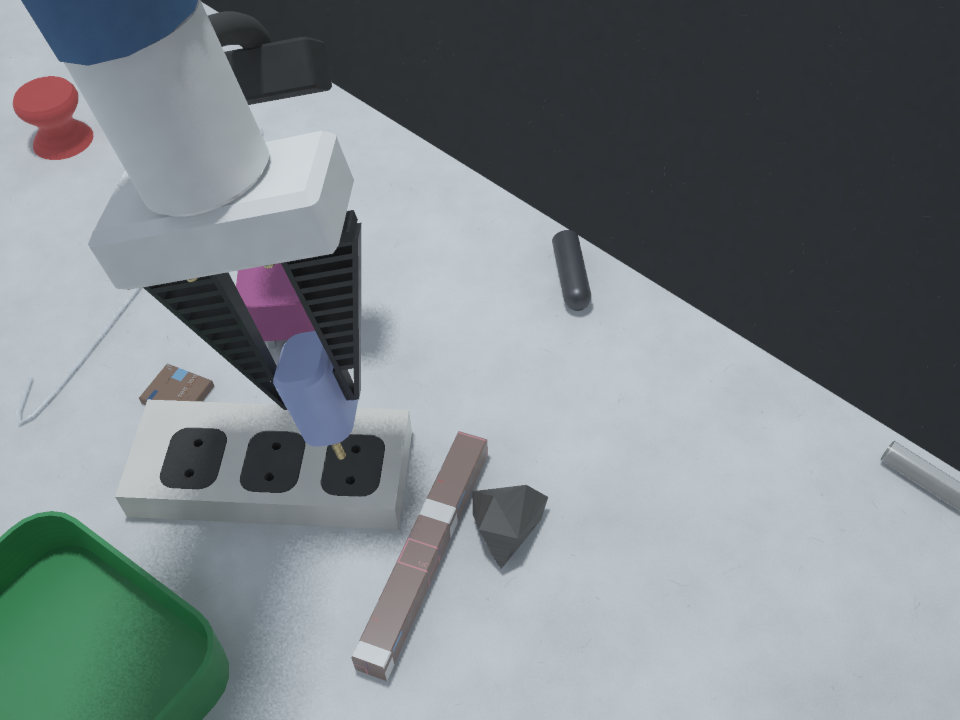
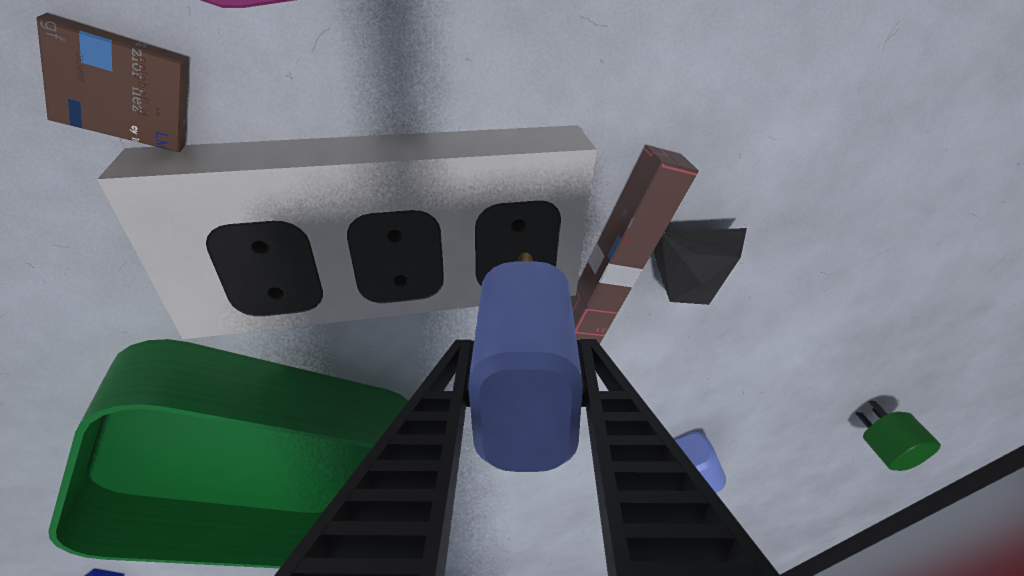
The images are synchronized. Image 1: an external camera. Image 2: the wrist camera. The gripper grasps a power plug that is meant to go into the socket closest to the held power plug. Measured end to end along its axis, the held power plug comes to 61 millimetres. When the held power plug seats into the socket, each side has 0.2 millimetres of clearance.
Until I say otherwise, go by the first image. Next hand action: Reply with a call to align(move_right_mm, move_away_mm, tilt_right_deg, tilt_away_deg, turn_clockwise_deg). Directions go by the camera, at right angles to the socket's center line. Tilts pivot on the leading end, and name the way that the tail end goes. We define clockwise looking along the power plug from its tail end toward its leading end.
align(1.5, -0.6, 10, -11, 2)
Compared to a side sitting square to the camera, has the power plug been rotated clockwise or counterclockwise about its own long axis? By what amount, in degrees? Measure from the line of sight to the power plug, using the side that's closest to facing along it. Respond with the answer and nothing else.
clockwise, 28 degrees
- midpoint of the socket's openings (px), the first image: (353, 464)
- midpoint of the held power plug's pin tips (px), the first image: (344, 442)
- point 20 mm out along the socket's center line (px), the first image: (348, 442)
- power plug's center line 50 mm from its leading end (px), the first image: (309, 372)
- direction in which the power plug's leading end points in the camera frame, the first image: [0.25, 0.71, 0.66]
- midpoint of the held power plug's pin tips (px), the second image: (525, 283)
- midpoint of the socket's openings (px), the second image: (517, 248)
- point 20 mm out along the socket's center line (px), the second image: (530, 282)
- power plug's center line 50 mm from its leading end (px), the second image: (525, 390)
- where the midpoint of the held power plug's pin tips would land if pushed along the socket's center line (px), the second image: (513, 248)
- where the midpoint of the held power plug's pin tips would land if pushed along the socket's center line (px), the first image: (350, 464)
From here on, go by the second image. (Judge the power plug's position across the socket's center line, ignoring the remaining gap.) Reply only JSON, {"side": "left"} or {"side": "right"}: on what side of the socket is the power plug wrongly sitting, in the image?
{"side": "left"}
